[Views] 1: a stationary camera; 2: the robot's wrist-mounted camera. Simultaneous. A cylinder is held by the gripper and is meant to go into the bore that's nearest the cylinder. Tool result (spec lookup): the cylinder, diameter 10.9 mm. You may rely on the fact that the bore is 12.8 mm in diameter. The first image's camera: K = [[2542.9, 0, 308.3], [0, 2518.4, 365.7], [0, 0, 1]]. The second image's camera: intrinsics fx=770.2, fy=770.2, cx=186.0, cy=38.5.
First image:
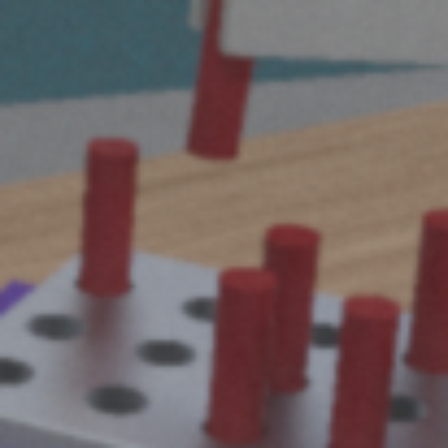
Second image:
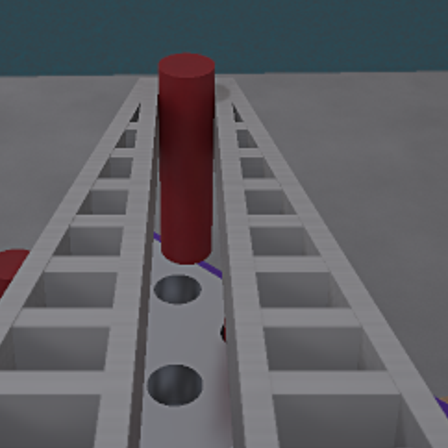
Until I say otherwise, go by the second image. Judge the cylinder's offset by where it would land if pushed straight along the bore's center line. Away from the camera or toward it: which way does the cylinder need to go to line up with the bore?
toward
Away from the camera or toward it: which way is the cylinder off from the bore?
away
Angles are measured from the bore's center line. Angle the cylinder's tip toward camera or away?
toward
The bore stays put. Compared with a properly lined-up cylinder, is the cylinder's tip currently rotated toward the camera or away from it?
The tip is rotated 5° away from the camera.
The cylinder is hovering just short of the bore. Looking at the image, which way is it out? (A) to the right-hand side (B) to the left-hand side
A
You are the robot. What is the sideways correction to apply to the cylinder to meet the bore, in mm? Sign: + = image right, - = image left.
-2.6 mm
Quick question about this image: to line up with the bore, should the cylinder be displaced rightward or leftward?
It should be displaced leftward.
